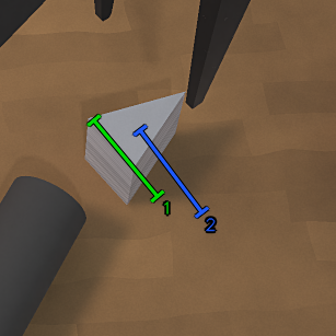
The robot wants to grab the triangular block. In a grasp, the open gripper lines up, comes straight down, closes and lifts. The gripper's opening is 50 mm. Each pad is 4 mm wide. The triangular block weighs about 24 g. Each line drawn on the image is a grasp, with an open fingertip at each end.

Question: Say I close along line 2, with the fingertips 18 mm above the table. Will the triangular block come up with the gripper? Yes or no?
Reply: No
